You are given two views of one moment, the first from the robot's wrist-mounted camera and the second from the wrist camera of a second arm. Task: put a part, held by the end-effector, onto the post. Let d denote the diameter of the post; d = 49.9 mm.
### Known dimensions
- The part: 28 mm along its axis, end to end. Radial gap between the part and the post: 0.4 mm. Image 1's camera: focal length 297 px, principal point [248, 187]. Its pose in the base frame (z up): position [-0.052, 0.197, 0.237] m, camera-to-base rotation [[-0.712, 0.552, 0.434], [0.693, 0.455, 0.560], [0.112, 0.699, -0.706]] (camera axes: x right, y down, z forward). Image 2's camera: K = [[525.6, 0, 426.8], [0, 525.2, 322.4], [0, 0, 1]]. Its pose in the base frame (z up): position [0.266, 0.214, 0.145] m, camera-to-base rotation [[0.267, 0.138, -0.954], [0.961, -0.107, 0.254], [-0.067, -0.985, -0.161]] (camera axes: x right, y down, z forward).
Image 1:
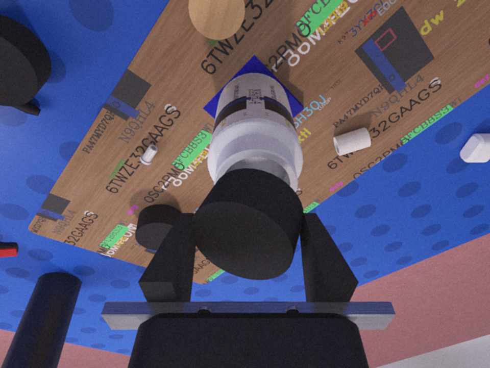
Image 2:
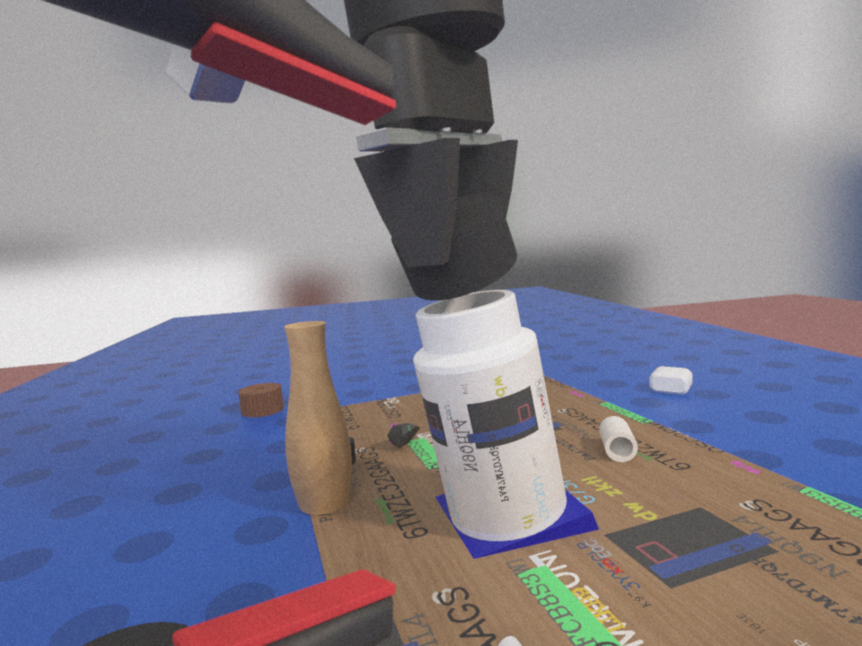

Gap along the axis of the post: 15 mm
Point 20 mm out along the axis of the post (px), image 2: [455, 262]
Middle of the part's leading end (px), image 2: [464, 270]
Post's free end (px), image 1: [255, 186]
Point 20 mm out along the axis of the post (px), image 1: [256, 208]
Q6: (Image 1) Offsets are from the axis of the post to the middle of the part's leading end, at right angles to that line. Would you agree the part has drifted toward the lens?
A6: No
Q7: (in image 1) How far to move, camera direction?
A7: 4 mm toward the camera.
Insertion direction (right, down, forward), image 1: [0.00, -0.62, 0.79]
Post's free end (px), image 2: [464, 302]
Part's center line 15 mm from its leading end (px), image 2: [453, 243]
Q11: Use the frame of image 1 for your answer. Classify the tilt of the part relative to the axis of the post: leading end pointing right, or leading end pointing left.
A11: Right
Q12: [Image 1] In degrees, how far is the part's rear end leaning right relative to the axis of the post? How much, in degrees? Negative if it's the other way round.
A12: -18
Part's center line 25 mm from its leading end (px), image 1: [241, 239]
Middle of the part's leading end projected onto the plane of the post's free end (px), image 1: [255, 190]
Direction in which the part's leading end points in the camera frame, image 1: [0.31, -0.58, 0.75]
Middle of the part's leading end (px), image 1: [256, 208]
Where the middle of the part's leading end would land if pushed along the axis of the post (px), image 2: [470, 301]
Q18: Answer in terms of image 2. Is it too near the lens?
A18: Yes
